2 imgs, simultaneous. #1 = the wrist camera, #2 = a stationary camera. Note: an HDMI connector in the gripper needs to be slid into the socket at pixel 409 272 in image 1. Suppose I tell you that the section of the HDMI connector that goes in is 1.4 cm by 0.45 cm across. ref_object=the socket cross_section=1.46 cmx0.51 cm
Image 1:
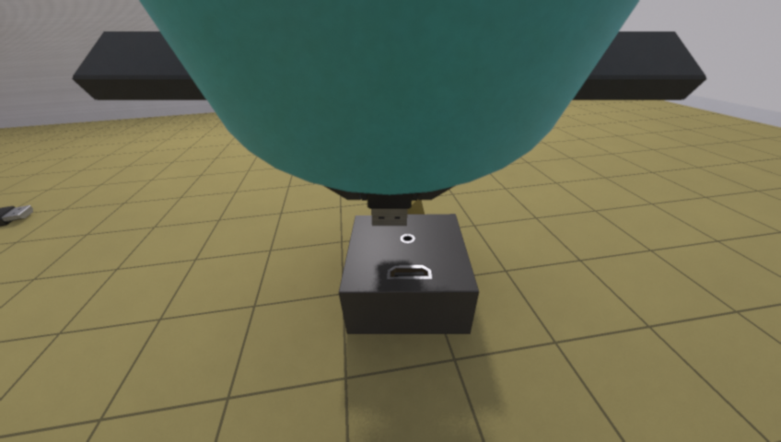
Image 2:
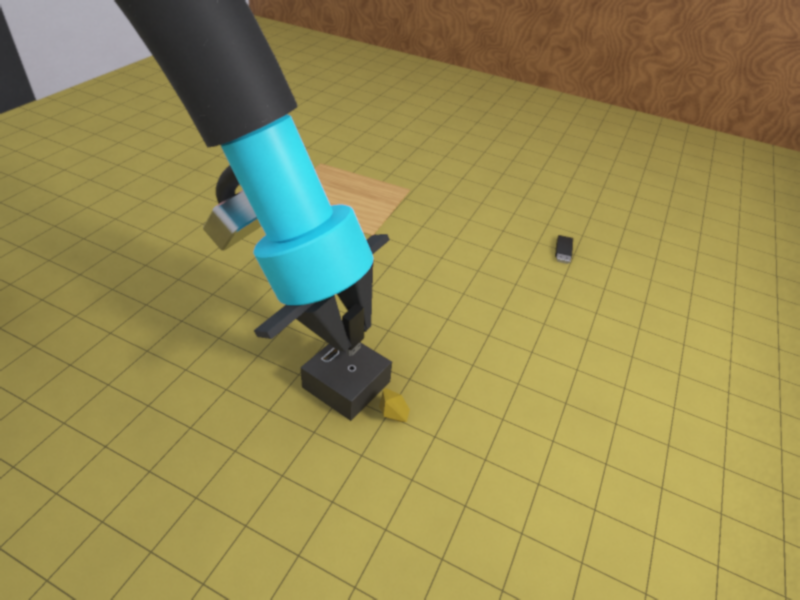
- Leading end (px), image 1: (389,223)
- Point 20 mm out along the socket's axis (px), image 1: (409,229)
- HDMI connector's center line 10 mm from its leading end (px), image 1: (389,202)
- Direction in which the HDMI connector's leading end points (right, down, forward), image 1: [0.00, 0.80, 0.61]
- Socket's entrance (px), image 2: (331,354)
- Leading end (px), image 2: (354,350)
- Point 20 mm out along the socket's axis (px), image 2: (330,337)
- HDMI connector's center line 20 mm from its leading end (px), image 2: (353,332)
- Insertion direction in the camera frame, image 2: [-0.07, 0.73, 0.68]
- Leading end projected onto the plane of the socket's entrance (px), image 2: (354,360)
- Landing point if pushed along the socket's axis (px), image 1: (390,244)

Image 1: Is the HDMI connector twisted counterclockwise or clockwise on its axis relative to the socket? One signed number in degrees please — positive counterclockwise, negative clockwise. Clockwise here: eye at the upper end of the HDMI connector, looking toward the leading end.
1

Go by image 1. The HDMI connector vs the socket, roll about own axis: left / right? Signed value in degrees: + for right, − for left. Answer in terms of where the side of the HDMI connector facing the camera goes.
1

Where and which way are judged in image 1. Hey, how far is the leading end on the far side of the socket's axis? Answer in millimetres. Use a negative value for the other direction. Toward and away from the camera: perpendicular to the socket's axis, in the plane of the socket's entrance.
17.1

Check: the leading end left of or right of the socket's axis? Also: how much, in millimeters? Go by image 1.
Left, 7.3 mm

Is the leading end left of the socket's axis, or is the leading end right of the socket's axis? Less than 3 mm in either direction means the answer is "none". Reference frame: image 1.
Left

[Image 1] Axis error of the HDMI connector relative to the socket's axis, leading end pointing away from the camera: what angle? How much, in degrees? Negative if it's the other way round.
1

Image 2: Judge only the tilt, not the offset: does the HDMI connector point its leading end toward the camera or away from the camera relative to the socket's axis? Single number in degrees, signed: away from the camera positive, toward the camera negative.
1

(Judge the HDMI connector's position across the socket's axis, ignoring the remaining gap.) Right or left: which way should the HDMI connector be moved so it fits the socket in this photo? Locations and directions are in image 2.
left
